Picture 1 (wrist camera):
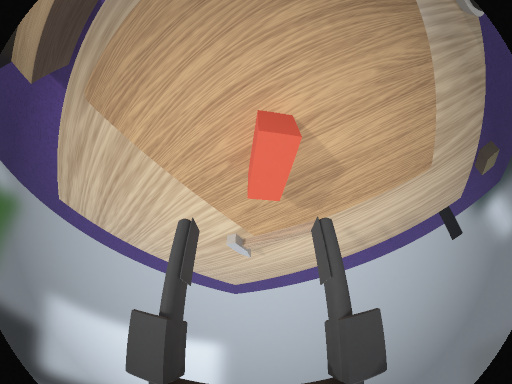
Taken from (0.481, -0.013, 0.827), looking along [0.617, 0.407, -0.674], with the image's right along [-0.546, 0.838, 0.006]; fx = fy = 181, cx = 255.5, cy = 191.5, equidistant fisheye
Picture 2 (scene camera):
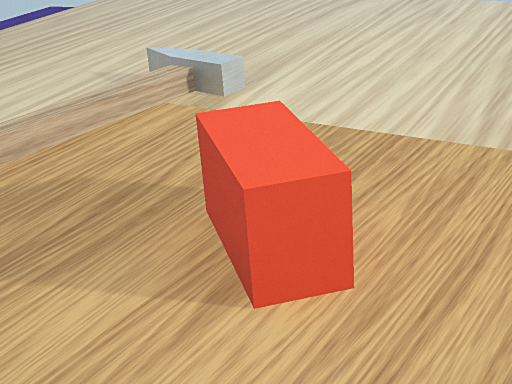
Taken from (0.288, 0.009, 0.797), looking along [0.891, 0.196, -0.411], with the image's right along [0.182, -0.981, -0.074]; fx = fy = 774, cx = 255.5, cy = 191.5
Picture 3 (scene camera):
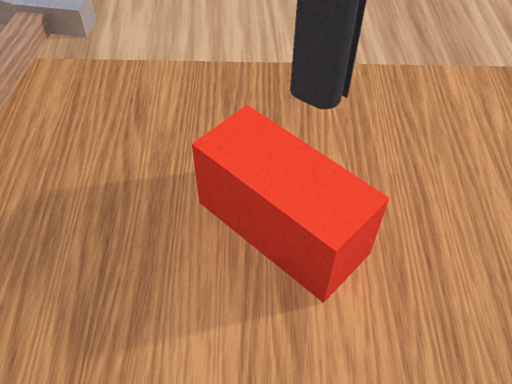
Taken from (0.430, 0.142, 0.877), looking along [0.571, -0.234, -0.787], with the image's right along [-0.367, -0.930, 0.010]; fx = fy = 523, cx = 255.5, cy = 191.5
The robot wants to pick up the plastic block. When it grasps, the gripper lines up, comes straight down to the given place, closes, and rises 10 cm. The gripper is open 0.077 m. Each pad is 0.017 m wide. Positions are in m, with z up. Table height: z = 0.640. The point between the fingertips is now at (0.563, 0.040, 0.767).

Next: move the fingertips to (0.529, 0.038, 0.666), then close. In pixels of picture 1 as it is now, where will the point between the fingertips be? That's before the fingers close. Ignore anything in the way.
(272, 114)

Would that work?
No

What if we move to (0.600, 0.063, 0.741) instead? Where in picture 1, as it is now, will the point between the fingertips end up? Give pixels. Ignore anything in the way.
(253, 226)

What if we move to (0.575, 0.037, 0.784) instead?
(240, 255)
